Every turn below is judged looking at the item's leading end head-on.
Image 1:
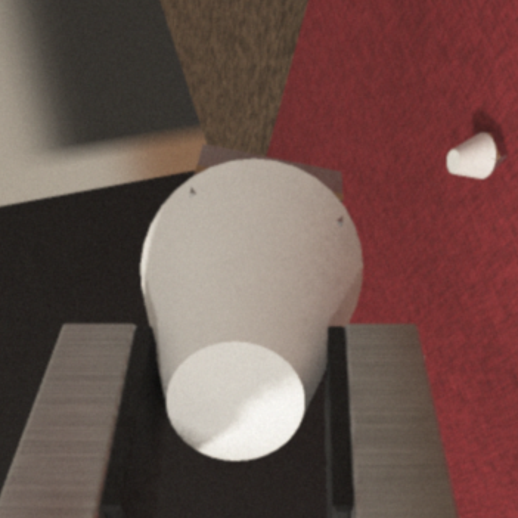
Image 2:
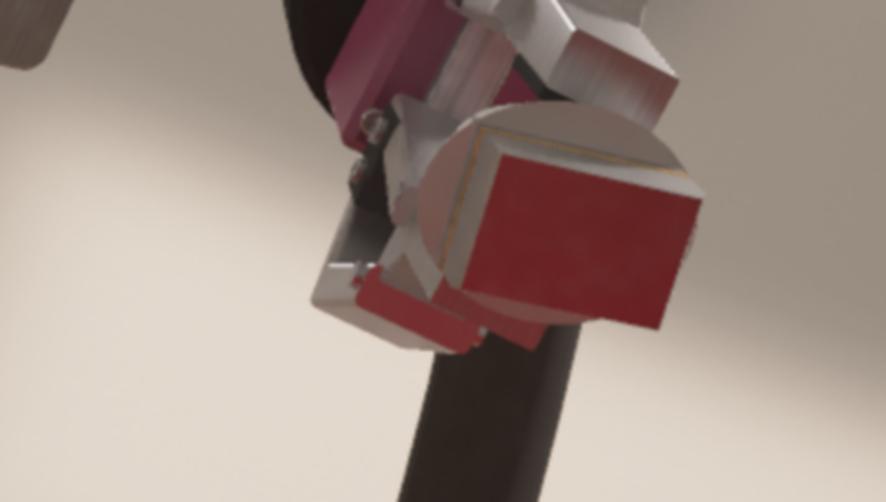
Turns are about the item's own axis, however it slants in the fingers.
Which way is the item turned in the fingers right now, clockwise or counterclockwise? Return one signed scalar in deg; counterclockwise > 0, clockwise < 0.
+12

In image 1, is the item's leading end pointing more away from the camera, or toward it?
Away
